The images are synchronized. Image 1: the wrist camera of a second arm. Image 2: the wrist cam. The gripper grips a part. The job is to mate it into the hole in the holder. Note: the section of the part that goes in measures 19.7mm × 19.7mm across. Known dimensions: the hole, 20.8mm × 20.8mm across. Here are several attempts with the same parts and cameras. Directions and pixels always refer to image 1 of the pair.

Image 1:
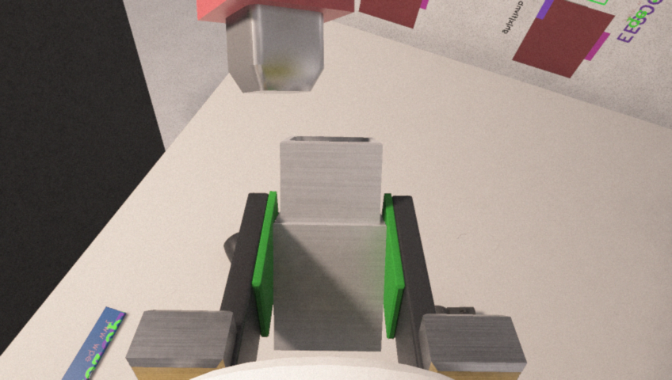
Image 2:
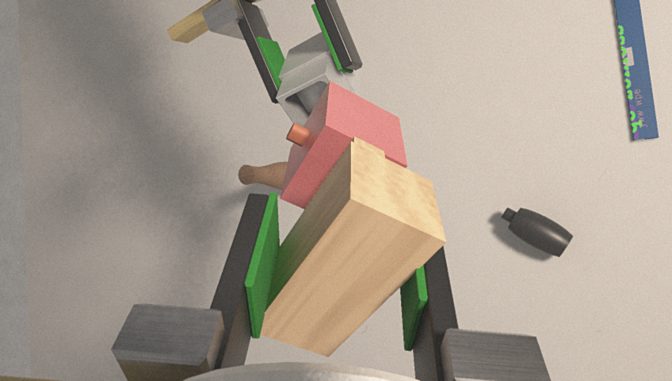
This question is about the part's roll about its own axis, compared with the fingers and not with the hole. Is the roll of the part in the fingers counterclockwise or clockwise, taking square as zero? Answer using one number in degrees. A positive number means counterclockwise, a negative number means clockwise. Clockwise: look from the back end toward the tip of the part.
-26
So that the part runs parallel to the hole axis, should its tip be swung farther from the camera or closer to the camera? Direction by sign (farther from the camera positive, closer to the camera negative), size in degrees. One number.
0
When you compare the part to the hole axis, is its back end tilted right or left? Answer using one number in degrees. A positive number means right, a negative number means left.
-2
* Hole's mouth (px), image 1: [331, 138]
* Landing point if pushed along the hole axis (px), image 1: [276, 137]
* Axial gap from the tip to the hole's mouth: 11.6 mm

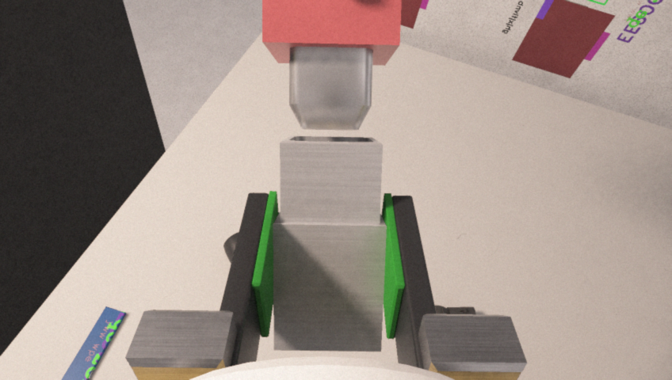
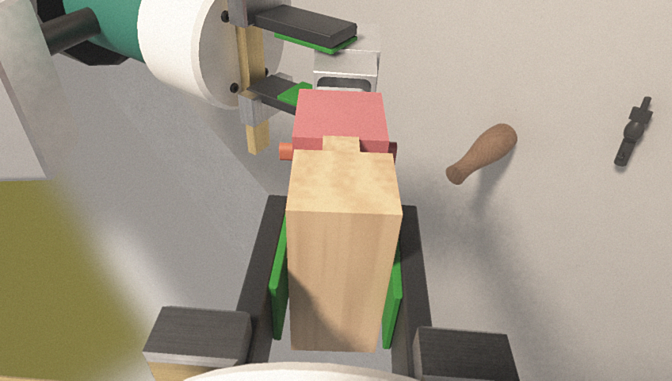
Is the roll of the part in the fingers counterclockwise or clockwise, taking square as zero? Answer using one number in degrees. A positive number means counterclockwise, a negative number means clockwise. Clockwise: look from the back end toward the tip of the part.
0
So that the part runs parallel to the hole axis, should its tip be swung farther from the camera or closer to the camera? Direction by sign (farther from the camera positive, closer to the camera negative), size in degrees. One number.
3
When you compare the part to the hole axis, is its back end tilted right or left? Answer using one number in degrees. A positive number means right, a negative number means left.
0
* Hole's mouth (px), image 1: [331, 138]
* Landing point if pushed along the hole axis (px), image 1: [329, 139]
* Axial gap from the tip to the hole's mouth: 2.5 mm

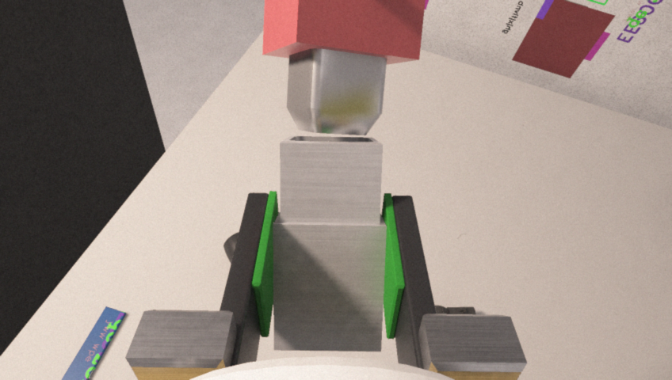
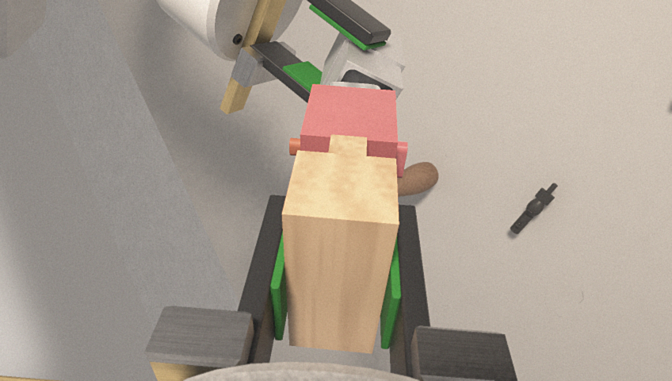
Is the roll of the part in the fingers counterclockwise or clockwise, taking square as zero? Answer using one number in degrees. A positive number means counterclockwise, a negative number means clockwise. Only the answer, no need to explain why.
0
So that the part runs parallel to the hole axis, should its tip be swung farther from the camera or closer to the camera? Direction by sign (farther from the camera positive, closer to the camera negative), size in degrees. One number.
0
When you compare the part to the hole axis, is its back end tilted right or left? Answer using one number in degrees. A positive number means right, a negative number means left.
3
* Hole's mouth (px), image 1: [331, 138]
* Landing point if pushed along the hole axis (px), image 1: [331, 139]
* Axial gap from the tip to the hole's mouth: 1.8 mm
